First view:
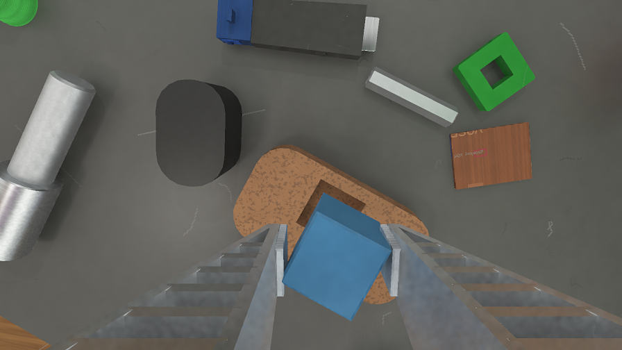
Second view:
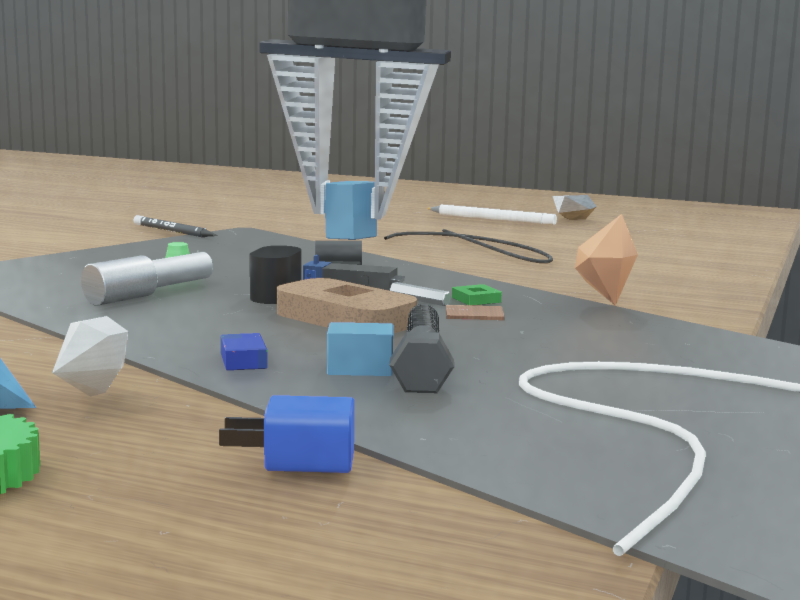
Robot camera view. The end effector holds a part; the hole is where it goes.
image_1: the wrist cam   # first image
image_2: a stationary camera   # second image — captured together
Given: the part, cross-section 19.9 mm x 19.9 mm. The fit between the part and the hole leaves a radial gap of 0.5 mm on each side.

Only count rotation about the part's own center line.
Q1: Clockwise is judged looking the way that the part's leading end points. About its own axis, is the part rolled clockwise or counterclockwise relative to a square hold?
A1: clockwise
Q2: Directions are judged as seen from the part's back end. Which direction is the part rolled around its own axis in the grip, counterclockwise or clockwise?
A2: clockwise
